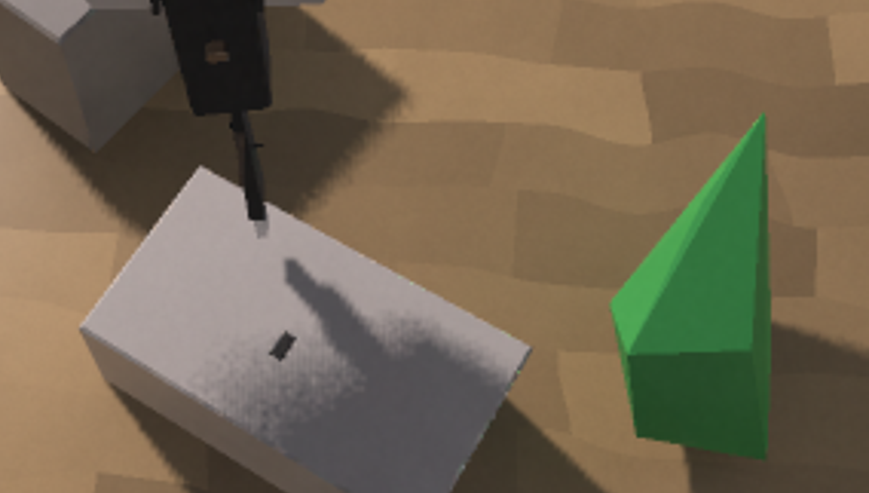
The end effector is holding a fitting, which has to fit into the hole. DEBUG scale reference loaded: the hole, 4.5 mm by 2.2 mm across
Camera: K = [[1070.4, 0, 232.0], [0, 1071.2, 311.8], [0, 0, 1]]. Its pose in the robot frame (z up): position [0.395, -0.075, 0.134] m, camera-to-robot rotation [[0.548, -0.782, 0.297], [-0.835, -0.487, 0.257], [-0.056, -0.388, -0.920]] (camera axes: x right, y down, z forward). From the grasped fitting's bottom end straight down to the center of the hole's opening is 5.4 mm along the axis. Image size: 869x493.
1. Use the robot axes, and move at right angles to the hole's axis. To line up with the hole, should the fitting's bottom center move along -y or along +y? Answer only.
-y

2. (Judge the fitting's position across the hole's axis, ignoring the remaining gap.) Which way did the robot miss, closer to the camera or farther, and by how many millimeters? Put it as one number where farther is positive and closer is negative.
+18.4 mm

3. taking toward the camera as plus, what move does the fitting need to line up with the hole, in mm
+18.4 mm

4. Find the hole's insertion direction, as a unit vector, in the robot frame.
[0.00, 0.00, -1.00]

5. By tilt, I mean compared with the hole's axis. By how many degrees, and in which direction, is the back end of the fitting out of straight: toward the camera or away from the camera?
6°, away from the camera

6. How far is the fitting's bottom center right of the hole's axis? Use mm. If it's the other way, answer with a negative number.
-2.3

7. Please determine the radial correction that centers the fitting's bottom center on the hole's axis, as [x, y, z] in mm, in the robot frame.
[-13.7, -12.5, 0.0]

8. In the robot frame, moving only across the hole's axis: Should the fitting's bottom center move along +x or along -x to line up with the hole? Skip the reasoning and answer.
-x

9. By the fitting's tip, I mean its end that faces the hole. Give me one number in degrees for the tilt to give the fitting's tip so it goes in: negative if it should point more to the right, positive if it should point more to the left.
+5°

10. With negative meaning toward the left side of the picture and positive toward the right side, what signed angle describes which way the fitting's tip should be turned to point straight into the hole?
-5°

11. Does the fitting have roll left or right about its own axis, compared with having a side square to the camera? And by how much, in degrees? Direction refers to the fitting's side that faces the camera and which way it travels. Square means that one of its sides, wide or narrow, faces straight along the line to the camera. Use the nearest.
Hard to tell from this view: probably between 17° left and 13° right. I'd look again from closer, or from another side.

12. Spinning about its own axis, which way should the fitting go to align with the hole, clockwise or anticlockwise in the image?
It should go clockwise.

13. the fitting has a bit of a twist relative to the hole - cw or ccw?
ccw
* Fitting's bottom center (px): (262, 227)
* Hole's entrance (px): (283, 346)
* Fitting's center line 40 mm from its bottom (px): (226, 56)
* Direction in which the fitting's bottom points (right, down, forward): [0.14, 0.48, 0.87]
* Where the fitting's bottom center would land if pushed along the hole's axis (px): (263, 242)
